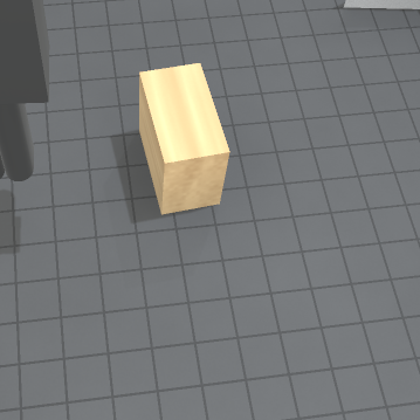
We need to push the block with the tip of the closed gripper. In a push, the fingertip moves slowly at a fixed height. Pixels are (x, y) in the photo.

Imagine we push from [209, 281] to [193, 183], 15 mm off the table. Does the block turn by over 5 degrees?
No
